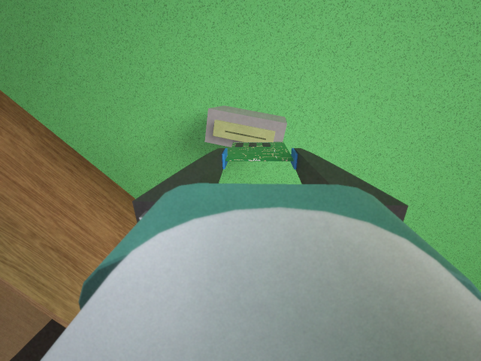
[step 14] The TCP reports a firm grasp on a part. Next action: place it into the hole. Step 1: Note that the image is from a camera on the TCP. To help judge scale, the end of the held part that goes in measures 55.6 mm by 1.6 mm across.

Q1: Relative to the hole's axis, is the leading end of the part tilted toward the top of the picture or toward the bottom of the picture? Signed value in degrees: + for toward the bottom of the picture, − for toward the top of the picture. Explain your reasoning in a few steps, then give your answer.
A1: Leading end at (258, 142)
50 mm back along its center line: (258, 154)
If it were straight, that would be at (253, 153)
The difference has a component of 0.6 px toward the bottom of the picture
At about 1.09 px/mm, that's 0.6 / 1.09 = 0.6 mm
Its rear end leans asin(0.6 / 50) = 1° that way, so its leading end points toward the top of the picture
Final answer: -1

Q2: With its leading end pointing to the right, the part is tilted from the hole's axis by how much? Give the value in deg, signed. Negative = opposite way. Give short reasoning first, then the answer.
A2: Leading end at (258, 142)
50 mm back along its center line: (258, 154)
If it were straight, that would be at (253, 153)
The difference has a component of 5.4 px to the right
At about 1.11 px/mm, that's 5.4 / 1.11 = 4.9 mm
Its rear end leans asin(4.9 / 50) = 6° that way, so its leading end points to the left
Final answer: -6

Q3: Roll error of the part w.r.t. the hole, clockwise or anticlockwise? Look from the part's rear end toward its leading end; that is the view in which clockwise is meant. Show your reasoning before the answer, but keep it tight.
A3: Across its leading end, its midline runs from (234, 142) to (282, 142)
Matched to the hole, that would run from (234, 138) to (282, 146)
So it's rolled about 10° anticlockwise
Final answer: anticlockwise

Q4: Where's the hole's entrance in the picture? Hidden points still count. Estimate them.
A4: (245, 135)

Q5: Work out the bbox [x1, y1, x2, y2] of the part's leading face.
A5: [234, 141, 282, 143]

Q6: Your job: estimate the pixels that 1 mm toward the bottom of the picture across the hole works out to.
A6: 0.8

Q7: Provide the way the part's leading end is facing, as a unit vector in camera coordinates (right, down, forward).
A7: [0.06, -0.38, 0.92]

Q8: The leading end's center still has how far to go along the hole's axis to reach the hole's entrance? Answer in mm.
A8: Can't tell exactly when looking along the axis: about 44 to 74 mm. A look from the side would help.

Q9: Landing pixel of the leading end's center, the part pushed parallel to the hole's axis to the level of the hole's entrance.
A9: (261, 135)
